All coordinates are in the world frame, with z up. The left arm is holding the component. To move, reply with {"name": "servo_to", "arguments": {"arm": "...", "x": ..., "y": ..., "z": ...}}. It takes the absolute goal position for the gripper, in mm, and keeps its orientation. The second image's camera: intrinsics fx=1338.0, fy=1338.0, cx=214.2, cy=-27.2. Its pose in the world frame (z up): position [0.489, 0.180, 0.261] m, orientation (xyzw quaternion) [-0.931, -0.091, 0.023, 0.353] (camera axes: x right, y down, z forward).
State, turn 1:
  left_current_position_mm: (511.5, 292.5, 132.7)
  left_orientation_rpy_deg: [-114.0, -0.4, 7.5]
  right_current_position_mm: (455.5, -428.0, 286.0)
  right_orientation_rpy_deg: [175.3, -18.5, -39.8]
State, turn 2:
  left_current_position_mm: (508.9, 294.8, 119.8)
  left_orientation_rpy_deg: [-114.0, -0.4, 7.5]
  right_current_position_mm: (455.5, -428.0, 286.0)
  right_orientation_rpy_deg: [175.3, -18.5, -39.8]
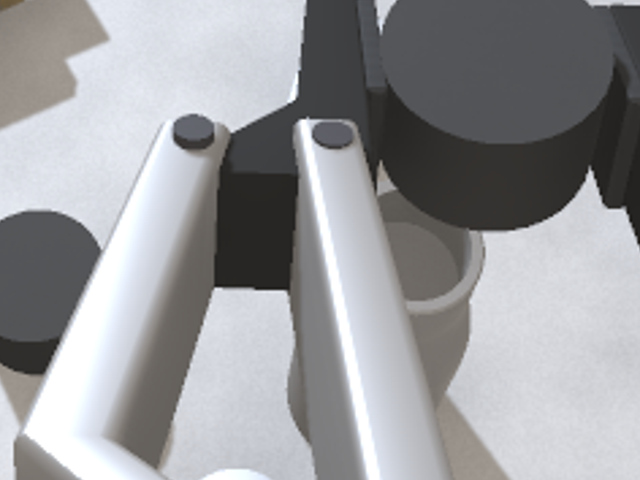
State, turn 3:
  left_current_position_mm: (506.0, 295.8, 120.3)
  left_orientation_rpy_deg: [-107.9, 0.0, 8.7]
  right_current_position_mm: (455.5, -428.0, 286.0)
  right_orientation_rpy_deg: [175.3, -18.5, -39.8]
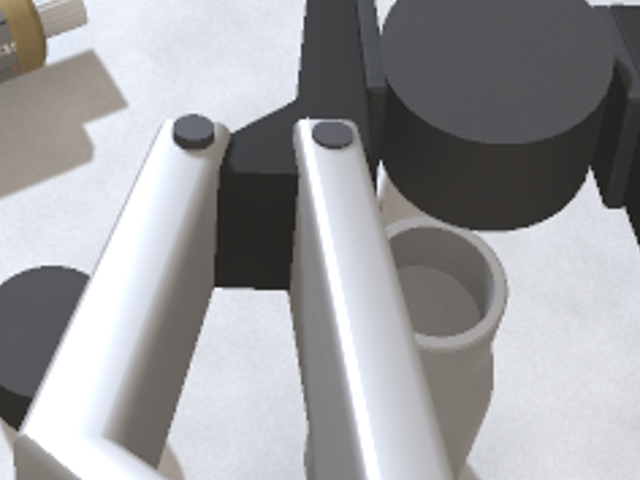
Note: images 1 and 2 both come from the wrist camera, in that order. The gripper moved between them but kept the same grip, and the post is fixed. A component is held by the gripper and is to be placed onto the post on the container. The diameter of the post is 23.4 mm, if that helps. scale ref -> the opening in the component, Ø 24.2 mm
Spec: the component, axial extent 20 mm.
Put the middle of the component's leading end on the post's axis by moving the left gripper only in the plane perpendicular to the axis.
{"name": "servo_to", "arguments": {"arm": "left", "x": 505.3, "y": 297.9, "z": 120.3}}
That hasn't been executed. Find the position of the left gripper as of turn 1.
(511.5, 292.5, 132.7)
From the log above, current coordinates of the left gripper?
(506.0, 295.8, 120.3)
